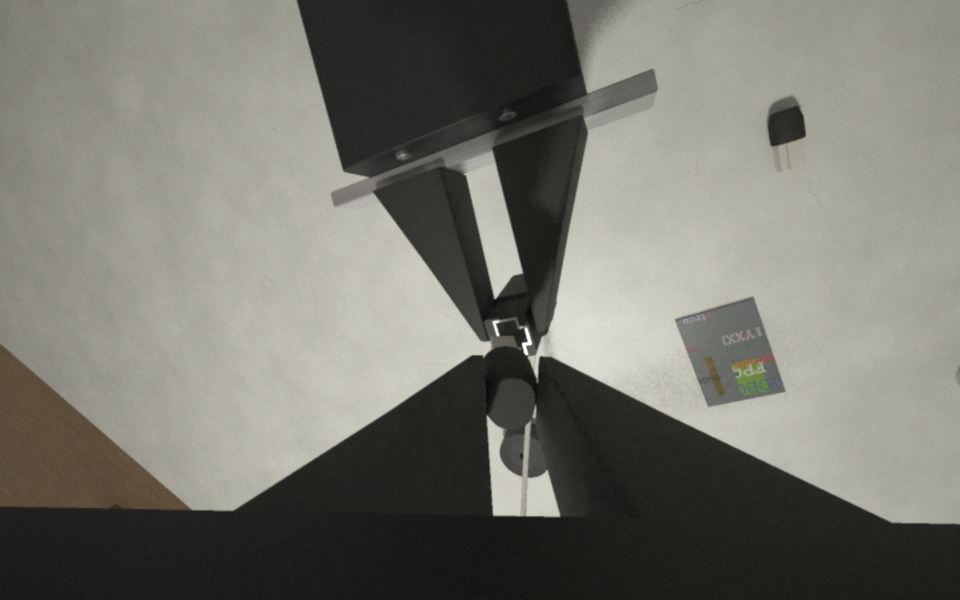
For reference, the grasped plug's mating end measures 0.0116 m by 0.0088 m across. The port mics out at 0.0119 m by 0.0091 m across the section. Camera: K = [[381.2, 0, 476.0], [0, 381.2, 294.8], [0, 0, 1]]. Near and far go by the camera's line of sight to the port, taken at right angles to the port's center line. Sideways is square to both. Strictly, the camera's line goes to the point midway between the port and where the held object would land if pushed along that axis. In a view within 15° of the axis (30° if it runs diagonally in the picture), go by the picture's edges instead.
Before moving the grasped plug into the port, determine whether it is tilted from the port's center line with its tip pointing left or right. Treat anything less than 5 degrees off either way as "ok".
left
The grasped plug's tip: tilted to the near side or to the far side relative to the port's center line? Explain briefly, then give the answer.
Tip at (501, 354)
30 mm back along its center line: (510, 399)
If it were straight, that would be at (470, 416)
The difference has a component of 28.6 px to the near side
At about 3.58 px/mm, that's 28.6 / 3.58 = 8.0 mm
Its back end leans asin(8.0 / 30) = 15° that way, so its tip points to the far side
=> far side
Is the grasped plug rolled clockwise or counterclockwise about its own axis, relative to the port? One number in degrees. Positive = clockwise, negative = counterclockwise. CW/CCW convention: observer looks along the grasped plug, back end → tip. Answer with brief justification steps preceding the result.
Across its tip, its midline runs from (486, 354) to (516, 354)
Matched to the port, that would run from (487, 358) to (515, 350)
So it's rolled about 18° clockwise
=> +18
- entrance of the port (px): (510, 337)
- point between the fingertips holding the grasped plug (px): (509, 390)
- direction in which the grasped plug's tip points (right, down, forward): [0.00, -0.18, 0.98]
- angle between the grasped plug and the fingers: 0 degrees
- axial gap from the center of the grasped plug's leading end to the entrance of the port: 11.7 mm
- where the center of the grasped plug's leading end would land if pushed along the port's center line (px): (510, 337)
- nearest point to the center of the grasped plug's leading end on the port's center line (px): (501, 354)
